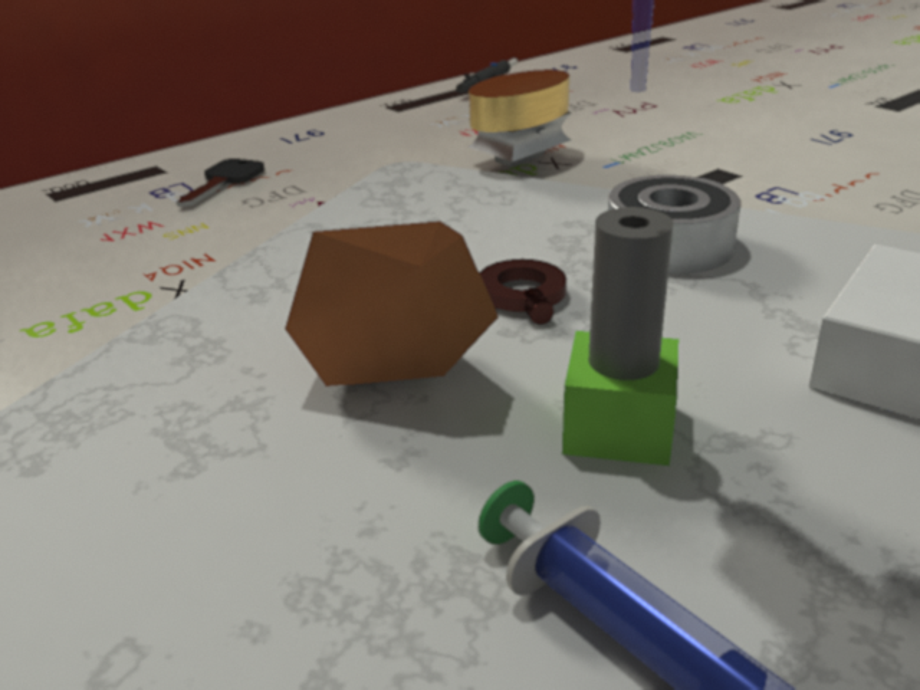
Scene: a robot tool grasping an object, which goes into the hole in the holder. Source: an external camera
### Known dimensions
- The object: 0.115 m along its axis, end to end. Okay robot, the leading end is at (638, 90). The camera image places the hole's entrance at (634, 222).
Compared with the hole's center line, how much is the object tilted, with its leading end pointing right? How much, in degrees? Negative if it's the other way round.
1
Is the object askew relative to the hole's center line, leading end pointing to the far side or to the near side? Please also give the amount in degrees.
far side, 1 deg
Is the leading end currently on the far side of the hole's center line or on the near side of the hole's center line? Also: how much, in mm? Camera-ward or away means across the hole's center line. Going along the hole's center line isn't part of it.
far side, 3.3 mm
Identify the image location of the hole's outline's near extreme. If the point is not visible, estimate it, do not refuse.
(633, 228)
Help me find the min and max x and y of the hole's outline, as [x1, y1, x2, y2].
[618, 215, 650, 228]
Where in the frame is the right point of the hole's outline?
(650, 222)
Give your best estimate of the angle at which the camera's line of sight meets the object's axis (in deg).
74 deg
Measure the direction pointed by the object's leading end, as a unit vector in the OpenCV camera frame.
[0.04, 0.85, 0.53]
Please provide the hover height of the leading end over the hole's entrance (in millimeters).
28.7 mm
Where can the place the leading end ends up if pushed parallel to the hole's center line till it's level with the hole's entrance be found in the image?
(629, 216)
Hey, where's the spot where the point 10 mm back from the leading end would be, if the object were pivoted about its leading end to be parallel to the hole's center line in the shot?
(641, 41)
